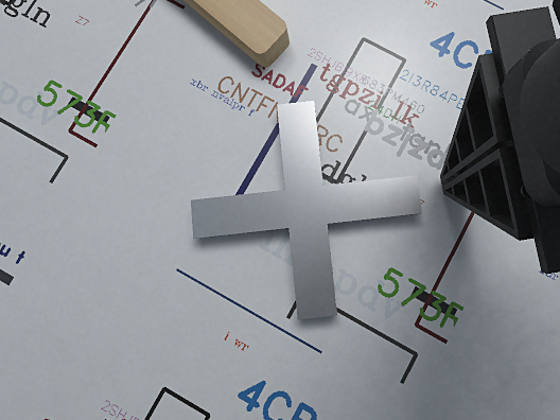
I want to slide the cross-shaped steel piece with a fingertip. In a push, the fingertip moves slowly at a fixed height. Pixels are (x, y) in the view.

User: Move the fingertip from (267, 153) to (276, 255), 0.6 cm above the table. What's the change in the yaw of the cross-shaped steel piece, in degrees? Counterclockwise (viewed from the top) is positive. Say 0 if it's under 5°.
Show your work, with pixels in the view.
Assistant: In the view, it goes mostly down.
The center of mass is at (306, 207).
The push's line passes left of the center of mass.
Pushing down, left of the center of mass, turns it counterclockwise.
Answer: 28
